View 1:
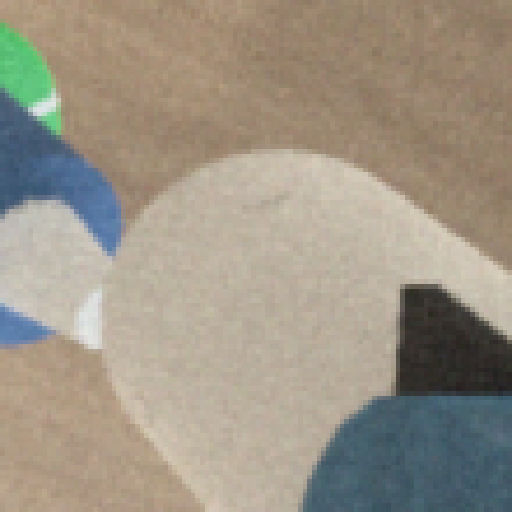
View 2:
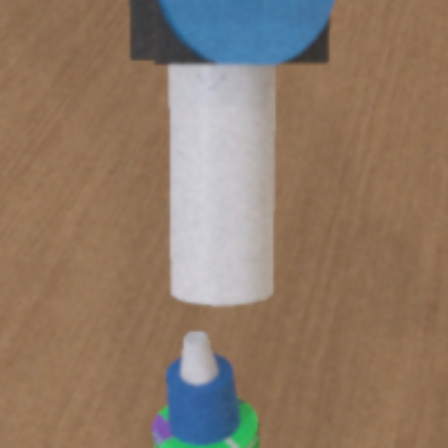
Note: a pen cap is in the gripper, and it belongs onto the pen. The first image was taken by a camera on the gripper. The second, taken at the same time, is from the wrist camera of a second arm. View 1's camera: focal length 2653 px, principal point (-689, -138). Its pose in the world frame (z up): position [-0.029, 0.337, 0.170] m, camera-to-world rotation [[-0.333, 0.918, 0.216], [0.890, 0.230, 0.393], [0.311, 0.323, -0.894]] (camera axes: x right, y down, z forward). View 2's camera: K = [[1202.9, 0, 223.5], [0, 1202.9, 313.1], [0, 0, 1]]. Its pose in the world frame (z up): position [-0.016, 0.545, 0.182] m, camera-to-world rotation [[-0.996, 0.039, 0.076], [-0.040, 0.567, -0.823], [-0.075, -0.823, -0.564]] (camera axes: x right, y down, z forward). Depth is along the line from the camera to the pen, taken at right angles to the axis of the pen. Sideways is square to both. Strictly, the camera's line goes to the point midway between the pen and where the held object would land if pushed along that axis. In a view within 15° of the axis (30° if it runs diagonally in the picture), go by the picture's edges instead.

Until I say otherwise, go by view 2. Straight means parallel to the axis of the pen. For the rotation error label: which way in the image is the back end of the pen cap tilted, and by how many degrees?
Right, 6°

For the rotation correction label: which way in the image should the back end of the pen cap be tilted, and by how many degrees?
Left, 6°

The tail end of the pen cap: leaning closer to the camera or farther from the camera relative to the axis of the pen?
farther

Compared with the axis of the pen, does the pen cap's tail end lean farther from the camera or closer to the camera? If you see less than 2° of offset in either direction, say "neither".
farther

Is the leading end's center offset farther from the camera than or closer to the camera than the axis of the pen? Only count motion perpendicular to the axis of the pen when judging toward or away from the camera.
closer

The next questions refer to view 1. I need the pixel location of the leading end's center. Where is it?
(267, 312)

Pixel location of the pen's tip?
(108, 316)

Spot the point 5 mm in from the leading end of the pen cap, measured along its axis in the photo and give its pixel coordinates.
(316, 358)

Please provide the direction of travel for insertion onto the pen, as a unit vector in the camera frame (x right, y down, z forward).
[-0.31, -0.32, 0.89]

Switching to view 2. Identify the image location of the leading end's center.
(221, 294)

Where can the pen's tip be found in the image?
(195, 337)

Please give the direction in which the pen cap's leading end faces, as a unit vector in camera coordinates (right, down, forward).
[0.00, 0.97, 0.24]

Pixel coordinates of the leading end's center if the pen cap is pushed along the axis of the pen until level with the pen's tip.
(226, 338)

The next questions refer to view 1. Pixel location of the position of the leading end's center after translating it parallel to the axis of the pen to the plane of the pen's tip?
(157, 230)

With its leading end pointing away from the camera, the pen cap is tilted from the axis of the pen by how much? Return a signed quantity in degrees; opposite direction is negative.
20

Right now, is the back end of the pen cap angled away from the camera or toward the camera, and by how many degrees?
Toward the camera, 20 degrees
